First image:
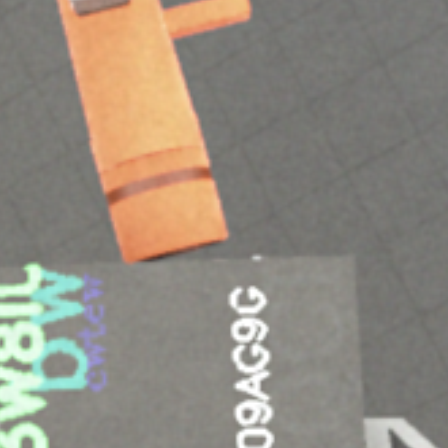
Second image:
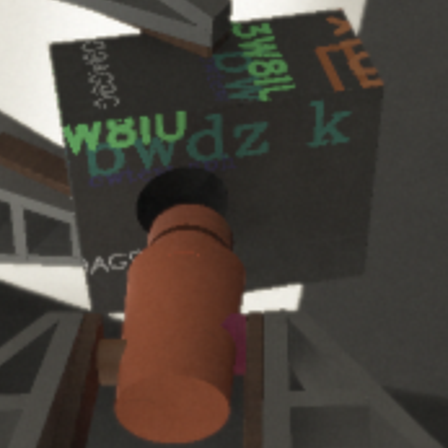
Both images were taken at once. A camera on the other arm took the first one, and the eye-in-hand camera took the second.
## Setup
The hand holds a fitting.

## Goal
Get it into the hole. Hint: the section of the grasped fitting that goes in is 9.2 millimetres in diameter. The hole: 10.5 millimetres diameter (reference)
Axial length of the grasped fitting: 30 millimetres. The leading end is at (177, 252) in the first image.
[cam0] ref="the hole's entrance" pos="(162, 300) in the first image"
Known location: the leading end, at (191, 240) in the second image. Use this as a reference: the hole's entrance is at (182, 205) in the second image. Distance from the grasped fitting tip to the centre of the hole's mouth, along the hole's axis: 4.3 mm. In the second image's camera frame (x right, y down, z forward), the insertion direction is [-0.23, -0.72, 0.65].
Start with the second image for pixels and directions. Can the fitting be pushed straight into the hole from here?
No. Tilt the fitting's tail end 11° to the right and 15° further from the camera, pivoting on its leading end. Shift the fitting 1.4 mm nearer to the camera. Then guide it straight in.
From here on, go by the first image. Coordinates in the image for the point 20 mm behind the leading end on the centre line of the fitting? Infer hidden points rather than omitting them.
(114, 22)
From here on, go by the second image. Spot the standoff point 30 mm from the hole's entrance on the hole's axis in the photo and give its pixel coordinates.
(241, 409)
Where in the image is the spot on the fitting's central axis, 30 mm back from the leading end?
(172, 407)
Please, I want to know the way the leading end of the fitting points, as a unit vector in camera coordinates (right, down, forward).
[0.00, -0.57, 0.82]
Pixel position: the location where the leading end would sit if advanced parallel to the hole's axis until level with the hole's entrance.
(184, 215)
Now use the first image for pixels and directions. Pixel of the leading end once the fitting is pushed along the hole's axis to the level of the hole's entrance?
(179, 299)
